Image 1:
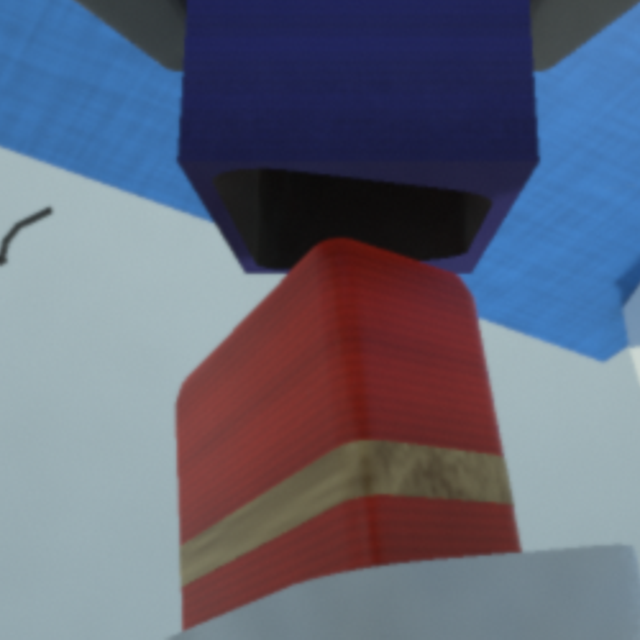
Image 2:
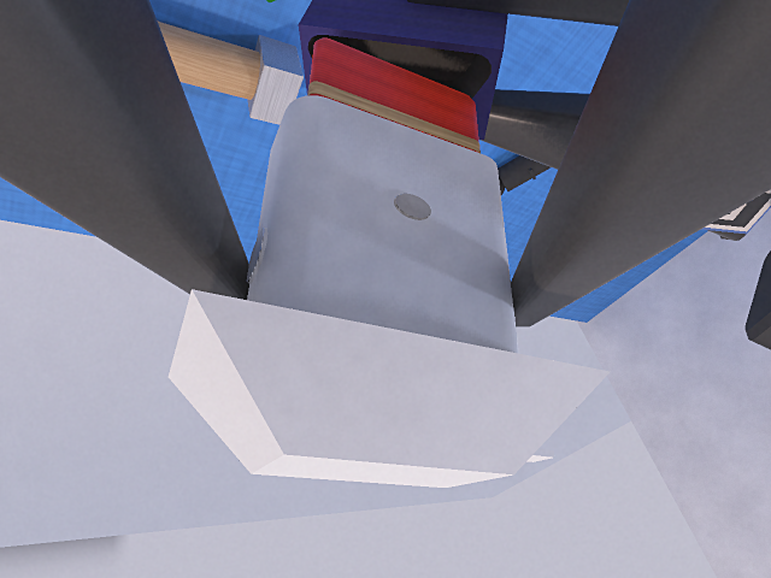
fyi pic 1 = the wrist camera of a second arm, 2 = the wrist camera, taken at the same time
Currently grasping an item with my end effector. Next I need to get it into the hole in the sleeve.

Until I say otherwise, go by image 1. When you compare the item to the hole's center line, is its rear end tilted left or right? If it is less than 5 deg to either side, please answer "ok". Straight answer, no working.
Right
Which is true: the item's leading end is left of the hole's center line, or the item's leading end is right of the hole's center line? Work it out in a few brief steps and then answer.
Tip at (326, 325), hole at (358, 230)
Gap along the axis ≈ 7.0 mm
Pushed straight in, it lands at (327, 232)
Its miss has a component of 31.3 px left
Scale that way ≈ 12.83 px/mm
Offset = 31.3 / 12.83 = 2.4 mm
Final answer: Left
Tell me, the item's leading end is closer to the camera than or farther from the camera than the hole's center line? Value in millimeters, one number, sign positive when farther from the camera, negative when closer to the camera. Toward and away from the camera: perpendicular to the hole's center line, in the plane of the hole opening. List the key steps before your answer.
Image 1: tip at (326, 325), hole at (358, 230)
Image 2: tip at (386, 94), hole at (396, 85)
Let g be the gap along the axis, d the offset away from image 1's camera, and s the offset to the right in image 1
s ≈ -2.4 mm
In image 1 it looks 7.1 mm out along the axis: 0.98 g + 0.19 d = 7.1
In image 2 it looks -1.5 mm across the axis (right is positive): -0.97 d + 0.23 s = -1.5
Solving: g = 7.1 mm, d = 1.0 mm
Final answer: 1.0
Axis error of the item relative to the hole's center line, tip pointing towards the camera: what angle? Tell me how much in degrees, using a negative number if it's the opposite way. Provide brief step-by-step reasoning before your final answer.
If it were straight, the item would be seen about 84° from end-on
It's seen about 73° from end-on
Its rear end leans 84 - 73 = 11° closer to the camera, so its tip points farther from the camera
Final answer: -11
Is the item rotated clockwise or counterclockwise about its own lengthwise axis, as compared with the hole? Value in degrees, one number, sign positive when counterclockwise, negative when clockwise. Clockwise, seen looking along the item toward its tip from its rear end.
-25
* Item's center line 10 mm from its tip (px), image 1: (341, 463)
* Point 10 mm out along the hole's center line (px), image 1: (358, 365)
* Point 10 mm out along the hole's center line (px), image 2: (387, 113)
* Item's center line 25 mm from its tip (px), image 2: (385, 191)
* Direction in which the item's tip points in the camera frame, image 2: [0.01, -0.89, 0.46]
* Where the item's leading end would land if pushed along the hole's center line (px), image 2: (393, 74)
